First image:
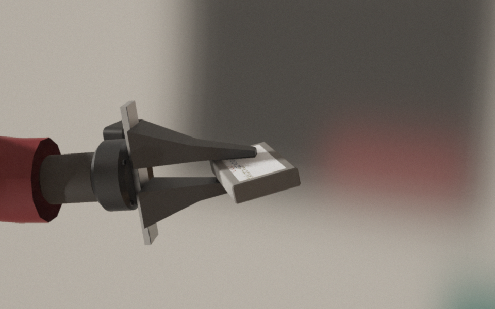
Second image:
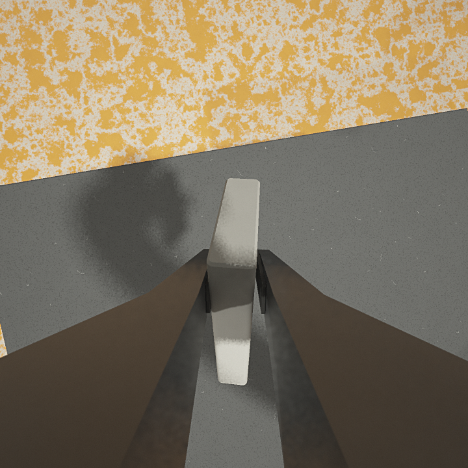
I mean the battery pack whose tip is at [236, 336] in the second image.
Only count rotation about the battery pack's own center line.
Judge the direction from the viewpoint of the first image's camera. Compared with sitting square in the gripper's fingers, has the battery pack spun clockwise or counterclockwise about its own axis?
counterclockwise
